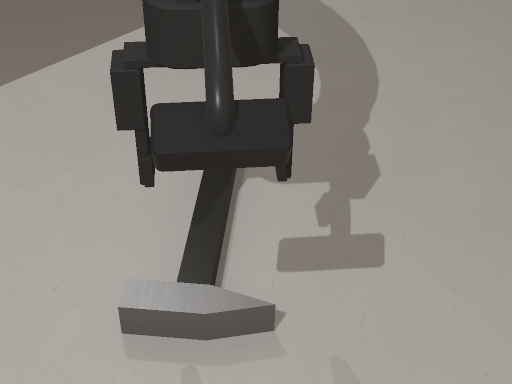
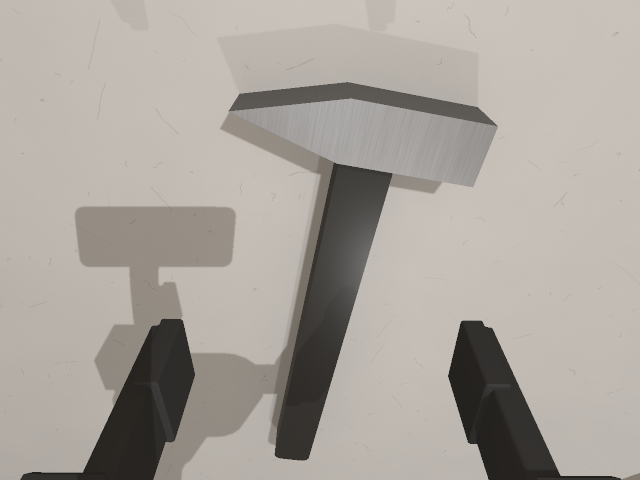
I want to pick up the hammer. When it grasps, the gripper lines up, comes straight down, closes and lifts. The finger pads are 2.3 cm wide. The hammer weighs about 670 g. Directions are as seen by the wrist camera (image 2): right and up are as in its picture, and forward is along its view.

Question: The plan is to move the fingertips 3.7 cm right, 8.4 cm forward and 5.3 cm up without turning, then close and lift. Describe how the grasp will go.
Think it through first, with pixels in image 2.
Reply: Open fingertips: [308, 205] and [474, 206]
Their height above the table: 1.2 cm
Way in: clear.
The fingers overlap it by 1.0 cm from their tips.
Width at the pads: 2.8 cm
Once gripped, the pads press on it head-on.
Weight: about 670 g
Center of mass: [371, 162], 2.6 cm horizontally from the middle of where it's gripped
The pads can hold that.
Answer: It's held firmly, and lifts cleanly.
